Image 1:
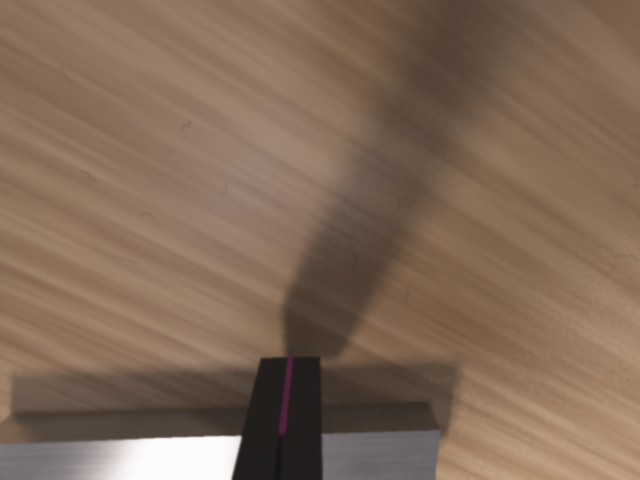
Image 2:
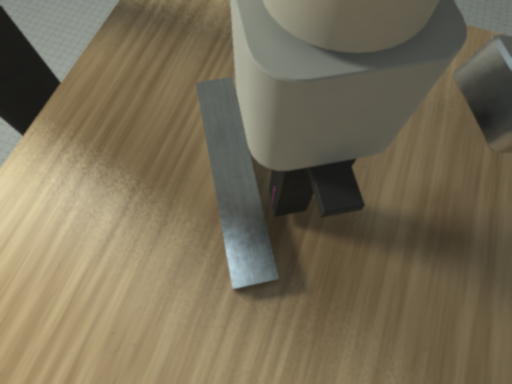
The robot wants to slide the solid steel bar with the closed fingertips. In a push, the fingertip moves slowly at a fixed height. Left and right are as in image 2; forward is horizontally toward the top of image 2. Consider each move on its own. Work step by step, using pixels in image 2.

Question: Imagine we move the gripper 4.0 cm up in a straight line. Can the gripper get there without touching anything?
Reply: Path of the gripper's tip: (287, 201) to (293, 178)
Height above the table: 0.9 cm to 4.8 cm
Nothing is in the way.
Answer: Yes.

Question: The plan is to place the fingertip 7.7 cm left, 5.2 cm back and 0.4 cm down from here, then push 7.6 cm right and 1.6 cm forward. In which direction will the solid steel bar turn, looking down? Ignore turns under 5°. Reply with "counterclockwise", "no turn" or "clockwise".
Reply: Center of mass: (232, 173)
Path: (172, 277) to (287, 253)
Looking along the push, its line passes 6.5 cm right of the center of mass.
Pushing on the right turns it counterclockwise.
Answer: counterclockwise

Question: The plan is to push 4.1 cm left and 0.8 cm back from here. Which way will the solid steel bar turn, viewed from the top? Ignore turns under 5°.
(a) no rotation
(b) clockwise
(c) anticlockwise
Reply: Center of mass: (232, 173)
Path: (287, 201) to (228, 212)
Looking along the push, its line passes 3.0 cm left of the center of mass.
Pushing on the left turns it clockwise.
Answer: b

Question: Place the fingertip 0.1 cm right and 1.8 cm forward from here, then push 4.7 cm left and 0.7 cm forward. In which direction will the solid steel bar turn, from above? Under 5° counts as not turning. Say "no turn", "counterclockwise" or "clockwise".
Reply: Center of mass: (232, 173)
Path: (287, 178) to (223, 169)
Looking along the push, its line passes 0.1 cm right of the center of mass.
That leaves almost no lever to turn it.
Answer: no turn

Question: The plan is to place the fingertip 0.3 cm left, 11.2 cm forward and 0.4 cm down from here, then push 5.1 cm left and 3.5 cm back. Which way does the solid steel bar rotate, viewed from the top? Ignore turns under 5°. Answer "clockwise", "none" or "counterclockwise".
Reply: Center of mass: (232, 173)
Path: (278, 78) to (215, 113)
Looking along the push, its line passes 5.3 cm right of the center of mass.
Pushing on the right turns it counterclockwise.
Answer: counterclockwise

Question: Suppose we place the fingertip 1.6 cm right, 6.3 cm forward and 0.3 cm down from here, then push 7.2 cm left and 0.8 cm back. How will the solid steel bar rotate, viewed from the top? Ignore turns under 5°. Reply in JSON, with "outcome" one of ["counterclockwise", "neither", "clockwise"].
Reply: Center of mass: (232, 173)
Path: (304, 127) to (211, 136)
Looking along the push, its line passes 3.4 cm right of the center of mass.
Pushing on the right turns it counterclockwise.
Answer: {"outcome": "counterclockwise"}

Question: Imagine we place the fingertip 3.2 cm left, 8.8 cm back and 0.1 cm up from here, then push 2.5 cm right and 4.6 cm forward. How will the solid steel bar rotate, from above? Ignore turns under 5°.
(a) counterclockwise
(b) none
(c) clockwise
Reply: Center of mass: (232, 173)
Path: (239, 334) to (279, 259)
Looking along the push, its line passes 5.9 cm right of the center of mass.
Pushing on the right turns it counterclockwise.
Answer: a
